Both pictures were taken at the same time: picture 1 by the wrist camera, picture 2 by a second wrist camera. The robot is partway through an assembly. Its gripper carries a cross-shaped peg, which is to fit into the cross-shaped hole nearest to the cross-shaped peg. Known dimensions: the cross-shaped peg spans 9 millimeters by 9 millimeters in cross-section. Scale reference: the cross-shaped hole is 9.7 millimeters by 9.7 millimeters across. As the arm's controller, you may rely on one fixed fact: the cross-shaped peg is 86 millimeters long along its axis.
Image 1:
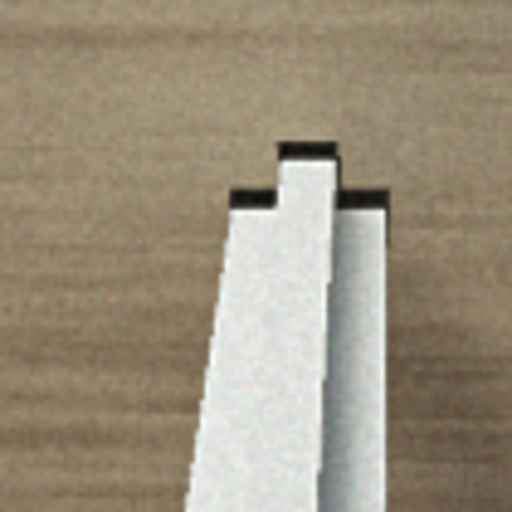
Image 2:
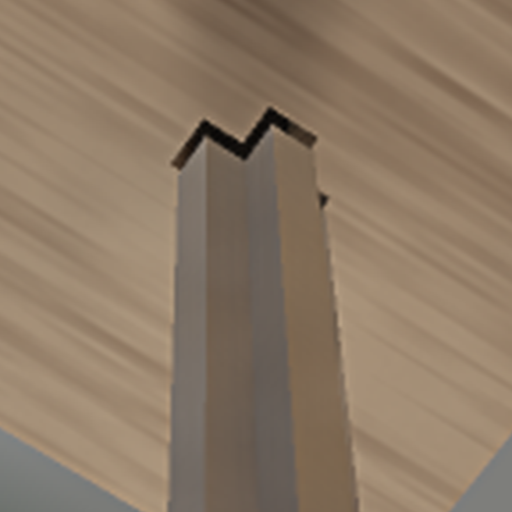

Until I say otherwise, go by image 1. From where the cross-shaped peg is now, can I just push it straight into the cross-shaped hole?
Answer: Yes. It's lined up and straight, so guide it straight in.
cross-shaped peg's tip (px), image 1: [309, 233]
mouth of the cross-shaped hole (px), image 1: [309, 219]
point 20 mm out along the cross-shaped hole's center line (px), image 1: [300, 338]
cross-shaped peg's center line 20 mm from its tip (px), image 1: [299, 356]
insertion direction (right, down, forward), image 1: [0.00, -0.45, 0.89]
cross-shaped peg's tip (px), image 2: [251, 193]
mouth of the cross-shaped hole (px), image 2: [250, 181]
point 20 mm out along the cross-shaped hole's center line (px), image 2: [256, 324]
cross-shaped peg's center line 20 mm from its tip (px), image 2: [258, 340]
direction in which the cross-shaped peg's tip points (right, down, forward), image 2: [0.00, -0.30, 0.95]
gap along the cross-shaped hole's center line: 2 mm
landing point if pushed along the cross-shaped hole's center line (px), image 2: [251, 179]
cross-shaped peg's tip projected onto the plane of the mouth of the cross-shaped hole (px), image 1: [309, 221]
